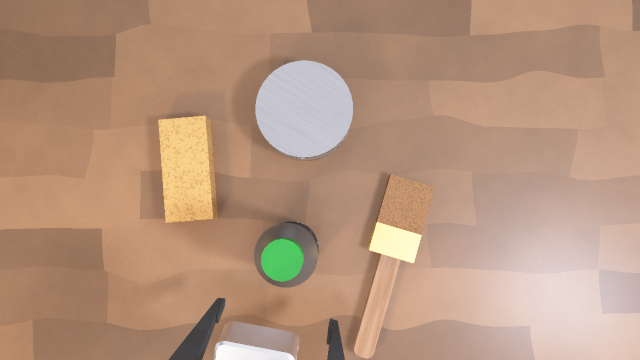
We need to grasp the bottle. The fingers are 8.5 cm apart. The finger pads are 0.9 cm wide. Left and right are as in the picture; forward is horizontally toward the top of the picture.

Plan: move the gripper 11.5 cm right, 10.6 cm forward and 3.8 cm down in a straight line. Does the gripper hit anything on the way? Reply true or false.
true
